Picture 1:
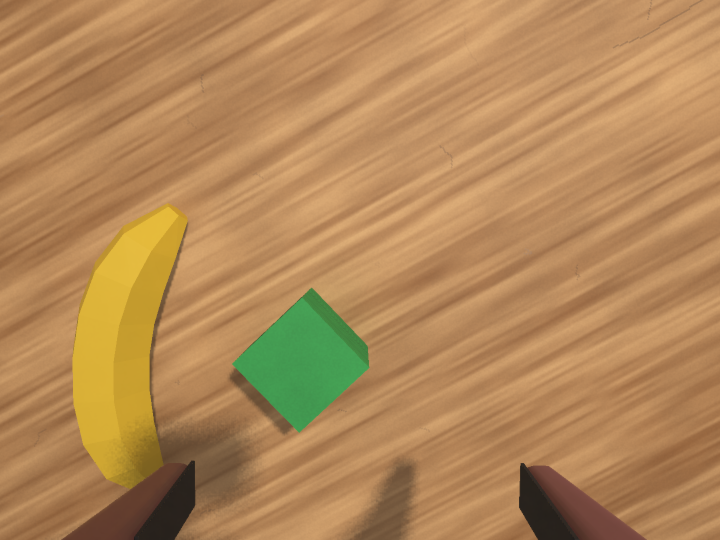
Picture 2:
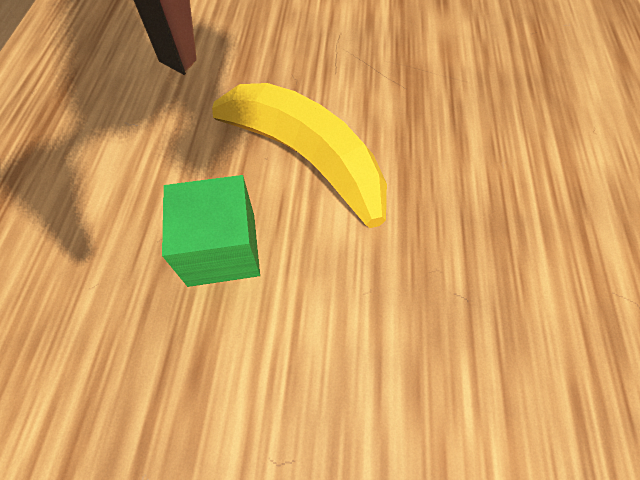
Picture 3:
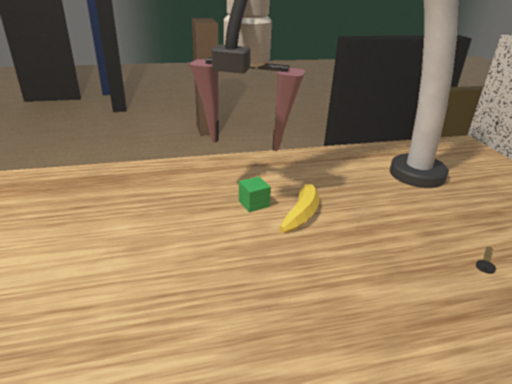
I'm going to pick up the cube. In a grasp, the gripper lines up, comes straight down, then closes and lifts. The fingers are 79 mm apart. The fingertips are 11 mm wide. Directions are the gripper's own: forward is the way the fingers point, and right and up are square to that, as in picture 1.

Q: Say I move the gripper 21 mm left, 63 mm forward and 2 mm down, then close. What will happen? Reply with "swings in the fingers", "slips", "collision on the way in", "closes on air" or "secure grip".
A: slips

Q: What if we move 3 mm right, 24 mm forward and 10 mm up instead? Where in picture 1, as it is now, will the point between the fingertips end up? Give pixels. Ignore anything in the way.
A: (367, 409)

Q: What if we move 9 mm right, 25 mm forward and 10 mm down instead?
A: (387, 472)
